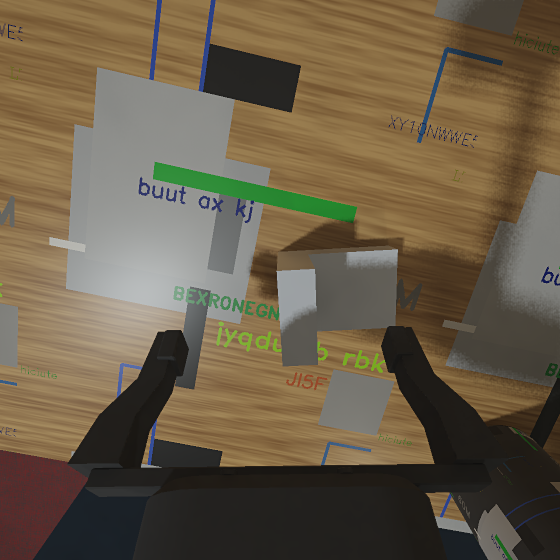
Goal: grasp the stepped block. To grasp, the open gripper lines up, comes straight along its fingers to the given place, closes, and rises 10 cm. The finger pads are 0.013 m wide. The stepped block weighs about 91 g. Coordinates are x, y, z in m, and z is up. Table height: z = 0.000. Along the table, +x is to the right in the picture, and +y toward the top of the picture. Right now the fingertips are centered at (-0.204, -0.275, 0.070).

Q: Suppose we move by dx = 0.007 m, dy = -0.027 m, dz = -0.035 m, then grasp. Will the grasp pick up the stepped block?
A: No

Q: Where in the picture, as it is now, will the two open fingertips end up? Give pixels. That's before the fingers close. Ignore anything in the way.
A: (218, 356) and (373, 353)

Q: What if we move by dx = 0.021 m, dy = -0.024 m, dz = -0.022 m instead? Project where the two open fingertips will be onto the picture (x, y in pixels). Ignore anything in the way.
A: (238, 363) and (406, 360)
